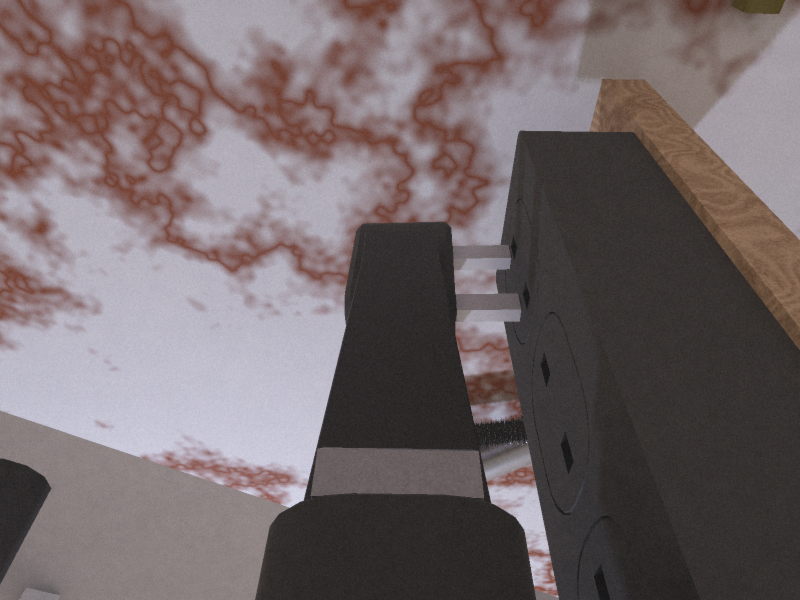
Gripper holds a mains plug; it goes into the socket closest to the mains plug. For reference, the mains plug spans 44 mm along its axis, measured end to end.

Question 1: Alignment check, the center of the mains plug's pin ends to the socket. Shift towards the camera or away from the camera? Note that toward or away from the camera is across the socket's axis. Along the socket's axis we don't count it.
Away
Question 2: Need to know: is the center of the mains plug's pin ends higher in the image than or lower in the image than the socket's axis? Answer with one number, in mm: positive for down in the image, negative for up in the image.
2.9
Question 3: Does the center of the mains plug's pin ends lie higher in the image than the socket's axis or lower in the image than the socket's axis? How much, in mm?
Lower, 2.9 mm
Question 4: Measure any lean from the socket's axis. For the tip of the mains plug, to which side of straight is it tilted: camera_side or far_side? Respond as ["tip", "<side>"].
["tip", "camera_side"]
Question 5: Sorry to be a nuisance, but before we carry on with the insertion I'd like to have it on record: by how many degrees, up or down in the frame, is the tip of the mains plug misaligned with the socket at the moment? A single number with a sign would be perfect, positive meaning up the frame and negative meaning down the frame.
+1.7°
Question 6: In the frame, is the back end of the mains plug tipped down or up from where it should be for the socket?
down
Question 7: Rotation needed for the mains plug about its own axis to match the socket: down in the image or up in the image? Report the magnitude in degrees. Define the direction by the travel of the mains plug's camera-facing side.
Down, 0.3 degrees
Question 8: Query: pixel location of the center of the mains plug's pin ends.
(515, 280)
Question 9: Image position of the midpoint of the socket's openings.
(519, 270)
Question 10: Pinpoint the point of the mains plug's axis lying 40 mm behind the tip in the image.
(368, 282)
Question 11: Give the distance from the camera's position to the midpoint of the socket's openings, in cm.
15.5 cm
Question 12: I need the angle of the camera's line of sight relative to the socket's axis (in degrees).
77.7 degrees
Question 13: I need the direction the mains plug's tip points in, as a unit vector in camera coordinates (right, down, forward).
[1.00, -0.01, -0.06]
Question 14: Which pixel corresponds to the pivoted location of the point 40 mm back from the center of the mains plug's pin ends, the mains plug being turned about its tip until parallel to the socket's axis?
(368, 278)
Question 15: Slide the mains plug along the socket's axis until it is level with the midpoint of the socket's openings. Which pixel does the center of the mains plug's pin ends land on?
(522, 280)
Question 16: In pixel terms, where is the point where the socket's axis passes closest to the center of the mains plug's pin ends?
(512, 270)
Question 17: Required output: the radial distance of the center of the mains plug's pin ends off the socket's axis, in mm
4.9 mm
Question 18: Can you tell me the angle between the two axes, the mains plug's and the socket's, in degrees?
3.8 degrees
